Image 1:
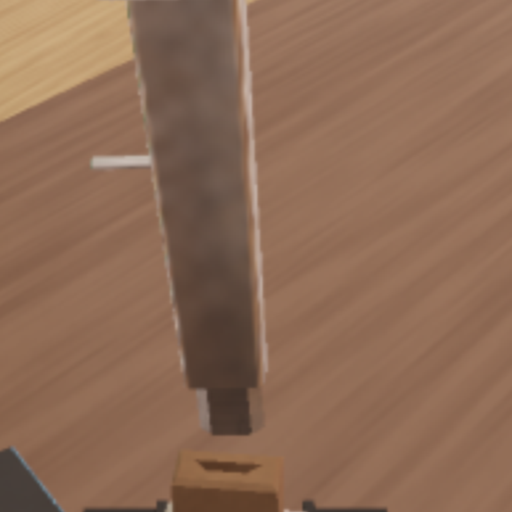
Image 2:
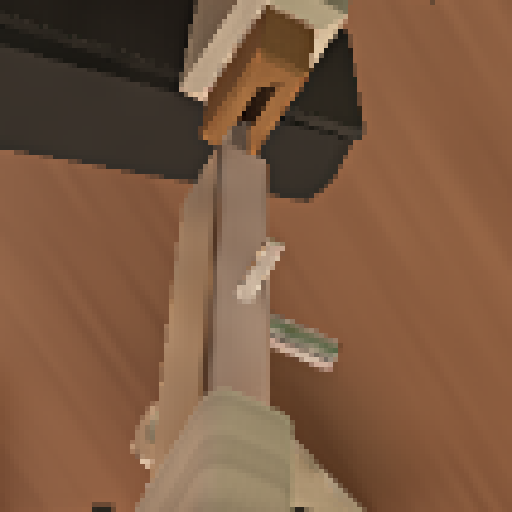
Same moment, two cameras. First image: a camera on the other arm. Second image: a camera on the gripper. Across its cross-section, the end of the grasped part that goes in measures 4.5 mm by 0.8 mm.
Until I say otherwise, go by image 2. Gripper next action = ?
Swing the grasped part's tail end 3 deg left and 2 deg away from the camera, pivoting on its tip. Roll it 3 deg clockwise, as seen from its tail end. Move the grasped part 1.3 mm right. Then guide it straight in.
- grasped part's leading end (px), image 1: (232, 431)
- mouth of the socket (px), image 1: (227, 466)
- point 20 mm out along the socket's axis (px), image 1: (217, 239)
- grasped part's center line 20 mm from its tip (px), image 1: (206, 184)
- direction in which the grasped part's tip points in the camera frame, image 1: [0.07, 0.88, 0.47]
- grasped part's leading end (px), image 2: (226, 144)
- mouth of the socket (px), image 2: (254, 109)
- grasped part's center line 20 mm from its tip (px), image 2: (216, 325)
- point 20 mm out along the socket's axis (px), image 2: (226, 288)
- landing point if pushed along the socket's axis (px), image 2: (232, 108)
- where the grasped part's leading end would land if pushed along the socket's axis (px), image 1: (234, 479)

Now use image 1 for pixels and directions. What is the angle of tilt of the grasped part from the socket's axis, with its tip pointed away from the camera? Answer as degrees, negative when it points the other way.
-3

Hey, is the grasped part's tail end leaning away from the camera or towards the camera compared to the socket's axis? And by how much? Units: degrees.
3 deg away
